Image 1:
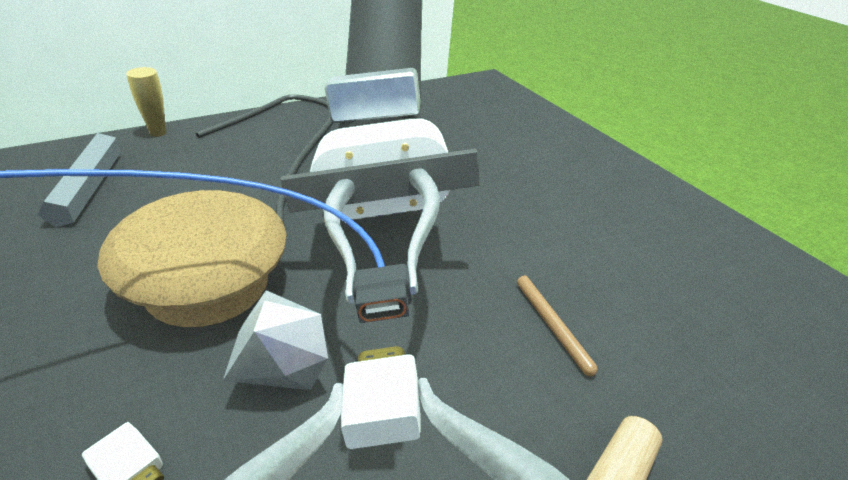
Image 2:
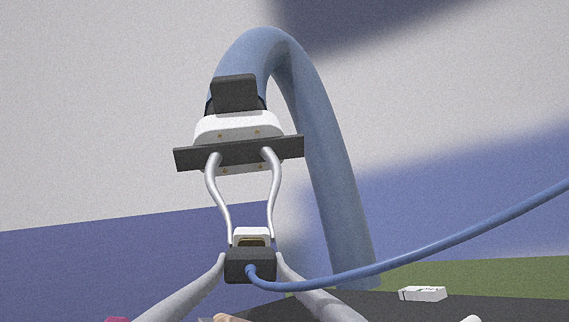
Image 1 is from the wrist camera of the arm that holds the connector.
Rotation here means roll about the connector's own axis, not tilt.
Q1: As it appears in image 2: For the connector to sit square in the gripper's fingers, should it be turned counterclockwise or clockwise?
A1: counterclockwise
